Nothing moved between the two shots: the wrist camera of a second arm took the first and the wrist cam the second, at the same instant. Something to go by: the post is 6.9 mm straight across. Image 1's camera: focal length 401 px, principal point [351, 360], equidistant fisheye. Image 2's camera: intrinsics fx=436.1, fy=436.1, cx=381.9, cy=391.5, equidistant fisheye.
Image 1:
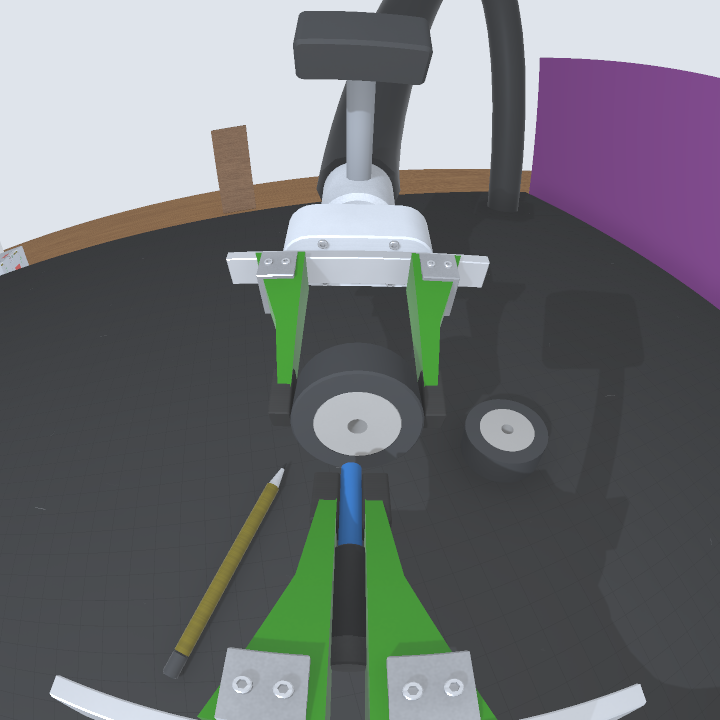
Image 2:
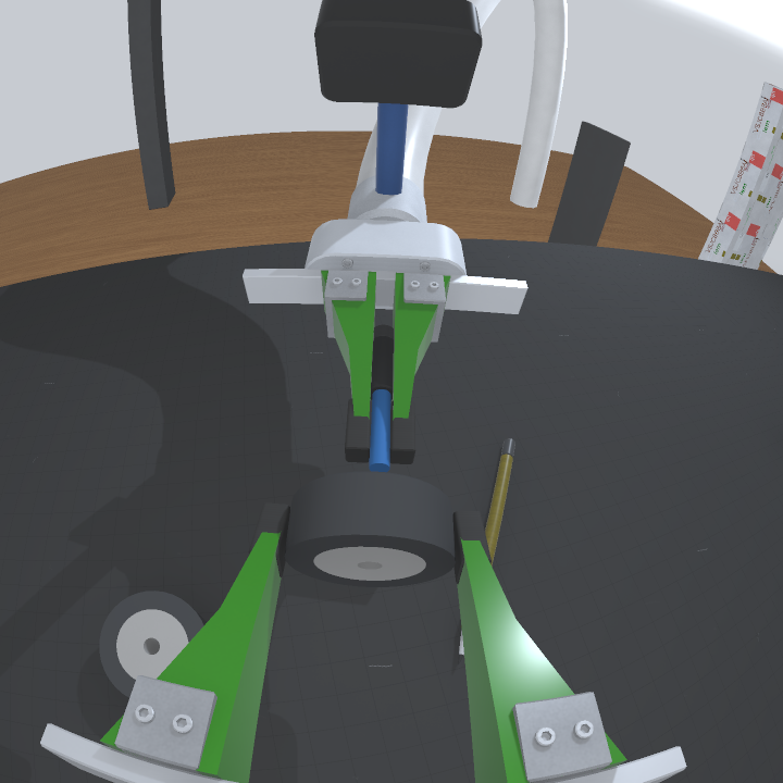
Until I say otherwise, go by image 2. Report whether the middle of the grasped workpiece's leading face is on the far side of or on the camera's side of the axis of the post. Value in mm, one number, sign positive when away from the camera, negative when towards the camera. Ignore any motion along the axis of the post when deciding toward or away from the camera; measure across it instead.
-3.7
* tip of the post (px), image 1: [351, 469]
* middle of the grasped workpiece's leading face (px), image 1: [357, 426]
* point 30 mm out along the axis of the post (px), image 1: [352, 410]
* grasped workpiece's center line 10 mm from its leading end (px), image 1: [357, 408]
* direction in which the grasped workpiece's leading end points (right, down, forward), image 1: [-0.01, 0.56, -0.83]
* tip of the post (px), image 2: [379, 468]
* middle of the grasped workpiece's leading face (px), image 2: [371, 509]
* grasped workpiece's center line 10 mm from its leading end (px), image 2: [370, 540]
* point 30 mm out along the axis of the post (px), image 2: [376, 554]
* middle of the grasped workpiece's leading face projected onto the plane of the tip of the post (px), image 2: [373, 462]
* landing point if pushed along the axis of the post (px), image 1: [357, 461]
